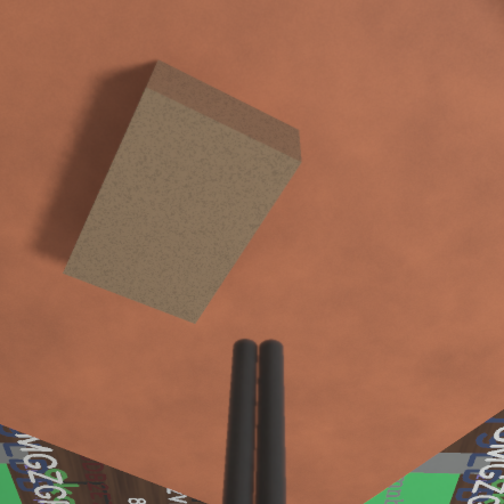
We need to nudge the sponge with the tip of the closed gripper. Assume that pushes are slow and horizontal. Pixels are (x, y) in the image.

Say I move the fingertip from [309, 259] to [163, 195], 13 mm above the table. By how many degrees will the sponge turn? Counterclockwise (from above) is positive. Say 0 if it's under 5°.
0

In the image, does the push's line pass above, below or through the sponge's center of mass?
Through it
